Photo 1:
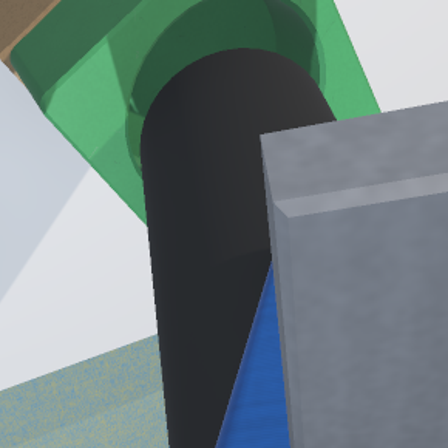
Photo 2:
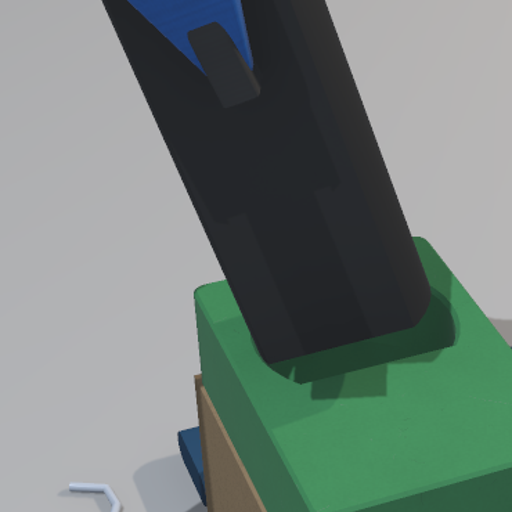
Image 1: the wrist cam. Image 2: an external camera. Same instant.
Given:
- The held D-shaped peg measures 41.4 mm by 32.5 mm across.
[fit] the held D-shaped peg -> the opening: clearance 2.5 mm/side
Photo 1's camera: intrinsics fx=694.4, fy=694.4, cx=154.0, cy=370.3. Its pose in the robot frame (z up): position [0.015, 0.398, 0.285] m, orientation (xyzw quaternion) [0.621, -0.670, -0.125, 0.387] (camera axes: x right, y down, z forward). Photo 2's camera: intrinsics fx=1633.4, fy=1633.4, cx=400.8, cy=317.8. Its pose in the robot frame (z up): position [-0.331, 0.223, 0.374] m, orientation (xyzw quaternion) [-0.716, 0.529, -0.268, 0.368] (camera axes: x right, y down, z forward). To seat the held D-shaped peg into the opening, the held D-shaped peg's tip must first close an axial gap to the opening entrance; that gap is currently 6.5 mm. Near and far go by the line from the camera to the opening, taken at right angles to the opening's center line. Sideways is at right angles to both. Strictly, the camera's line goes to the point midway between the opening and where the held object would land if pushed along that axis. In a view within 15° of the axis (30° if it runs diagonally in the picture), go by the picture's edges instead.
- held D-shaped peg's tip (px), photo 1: (234, 146)
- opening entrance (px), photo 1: (228, 110)
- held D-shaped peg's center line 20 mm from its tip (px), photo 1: (249, 194)
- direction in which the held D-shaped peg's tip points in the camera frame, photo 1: [-0.06, -0.71, 0.70]
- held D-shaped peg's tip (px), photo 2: (343, 316)
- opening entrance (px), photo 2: (355, 327)
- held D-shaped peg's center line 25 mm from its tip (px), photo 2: (306, 224)
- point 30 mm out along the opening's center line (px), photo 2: (352, 216)
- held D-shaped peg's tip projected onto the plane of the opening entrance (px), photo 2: (344, 339)
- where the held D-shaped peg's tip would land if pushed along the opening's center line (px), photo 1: (221, 133)
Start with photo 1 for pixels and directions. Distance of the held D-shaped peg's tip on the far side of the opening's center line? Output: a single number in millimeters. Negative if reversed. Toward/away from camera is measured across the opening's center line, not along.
+3
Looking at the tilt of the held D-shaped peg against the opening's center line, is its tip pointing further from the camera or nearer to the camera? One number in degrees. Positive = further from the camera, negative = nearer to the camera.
+12.0
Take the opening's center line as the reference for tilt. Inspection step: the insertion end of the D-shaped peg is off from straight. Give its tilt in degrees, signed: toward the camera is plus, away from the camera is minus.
-12.0°
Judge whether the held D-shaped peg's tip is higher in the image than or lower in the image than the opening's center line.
lower
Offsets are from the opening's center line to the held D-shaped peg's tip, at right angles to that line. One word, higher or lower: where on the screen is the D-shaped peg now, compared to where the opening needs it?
lower
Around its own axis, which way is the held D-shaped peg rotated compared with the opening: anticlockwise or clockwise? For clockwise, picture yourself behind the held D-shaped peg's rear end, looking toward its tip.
clockwise
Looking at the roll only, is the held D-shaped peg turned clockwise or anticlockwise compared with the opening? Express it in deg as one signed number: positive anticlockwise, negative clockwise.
-22.9
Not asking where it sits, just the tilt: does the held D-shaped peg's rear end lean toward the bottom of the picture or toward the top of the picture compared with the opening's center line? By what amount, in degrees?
13.2 deg down
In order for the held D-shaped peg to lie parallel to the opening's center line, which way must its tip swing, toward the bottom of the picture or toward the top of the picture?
down
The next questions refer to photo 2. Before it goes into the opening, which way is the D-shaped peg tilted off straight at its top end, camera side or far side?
Far side
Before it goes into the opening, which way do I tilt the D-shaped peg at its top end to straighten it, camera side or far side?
Camera side
